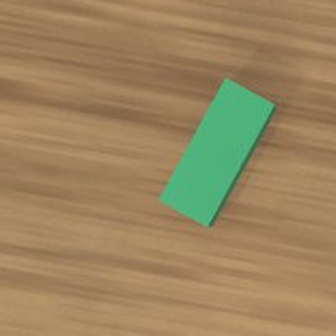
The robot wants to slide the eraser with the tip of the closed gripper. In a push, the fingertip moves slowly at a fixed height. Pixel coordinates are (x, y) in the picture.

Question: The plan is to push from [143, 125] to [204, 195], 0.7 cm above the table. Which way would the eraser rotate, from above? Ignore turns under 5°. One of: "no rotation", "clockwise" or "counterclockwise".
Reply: counterclockwise
